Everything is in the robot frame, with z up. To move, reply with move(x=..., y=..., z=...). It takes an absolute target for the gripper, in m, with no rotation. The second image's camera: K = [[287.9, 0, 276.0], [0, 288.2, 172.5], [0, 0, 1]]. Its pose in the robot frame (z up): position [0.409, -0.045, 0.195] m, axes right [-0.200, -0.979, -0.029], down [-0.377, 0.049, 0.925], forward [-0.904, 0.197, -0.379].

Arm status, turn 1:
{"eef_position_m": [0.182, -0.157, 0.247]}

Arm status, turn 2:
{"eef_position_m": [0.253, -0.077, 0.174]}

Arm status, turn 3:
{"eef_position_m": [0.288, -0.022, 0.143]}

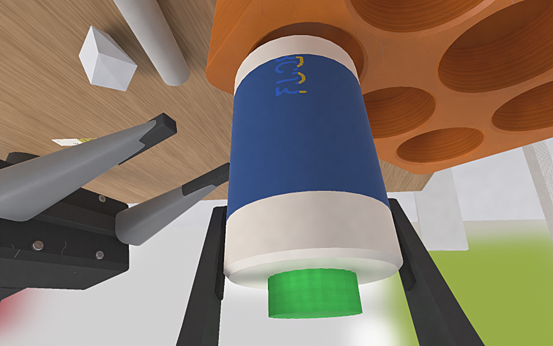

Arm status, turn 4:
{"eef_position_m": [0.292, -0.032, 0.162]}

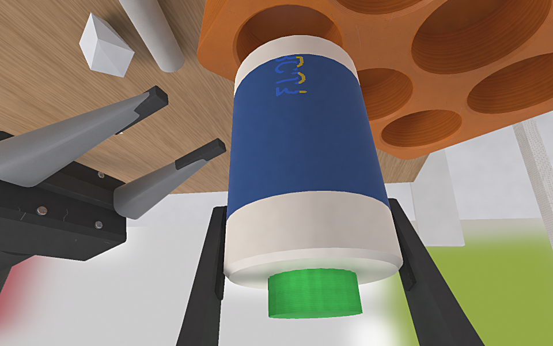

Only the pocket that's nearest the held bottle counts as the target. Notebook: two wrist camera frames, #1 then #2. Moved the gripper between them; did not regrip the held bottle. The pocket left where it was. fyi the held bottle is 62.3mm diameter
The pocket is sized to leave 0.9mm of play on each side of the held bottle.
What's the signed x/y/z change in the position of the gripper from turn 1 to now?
[0.110, 0.125, -0.085]
